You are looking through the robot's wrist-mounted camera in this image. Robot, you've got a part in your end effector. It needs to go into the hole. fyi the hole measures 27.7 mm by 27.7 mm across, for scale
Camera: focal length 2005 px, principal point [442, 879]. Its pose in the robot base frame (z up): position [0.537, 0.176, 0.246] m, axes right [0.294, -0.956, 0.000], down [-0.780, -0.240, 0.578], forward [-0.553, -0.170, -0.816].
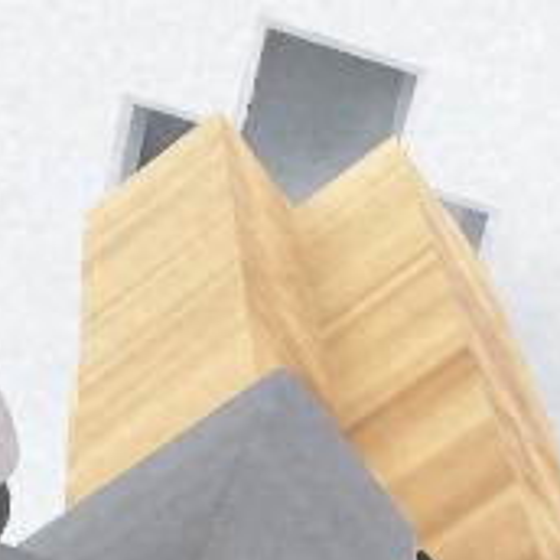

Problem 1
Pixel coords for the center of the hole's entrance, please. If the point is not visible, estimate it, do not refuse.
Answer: [294, 236]

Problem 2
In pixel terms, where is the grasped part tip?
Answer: [278, 323]

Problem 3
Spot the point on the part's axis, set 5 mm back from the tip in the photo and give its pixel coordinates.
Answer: [283, 353]

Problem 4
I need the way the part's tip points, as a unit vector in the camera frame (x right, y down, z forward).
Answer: [-0.13, -0.61, 0.78]

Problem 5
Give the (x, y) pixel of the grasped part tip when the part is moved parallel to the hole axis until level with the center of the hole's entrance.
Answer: [295, 235]

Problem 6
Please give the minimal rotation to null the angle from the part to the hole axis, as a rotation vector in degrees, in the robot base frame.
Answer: [-8, 0, 0]

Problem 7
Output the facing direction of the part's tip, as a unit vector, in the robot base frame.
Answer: [0.00, 0.14, -0.99]

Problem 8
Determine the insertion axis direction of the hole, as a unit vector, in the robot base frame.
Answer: [0.00, 0.00, -1.00]

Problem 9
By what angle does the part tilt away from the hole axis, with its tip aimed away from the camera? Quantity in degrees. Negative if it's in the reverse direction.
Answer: -0.8

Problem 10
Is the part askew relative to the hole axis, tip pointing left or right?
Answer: left

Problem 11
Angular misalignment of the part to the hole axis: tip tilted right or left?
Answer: left
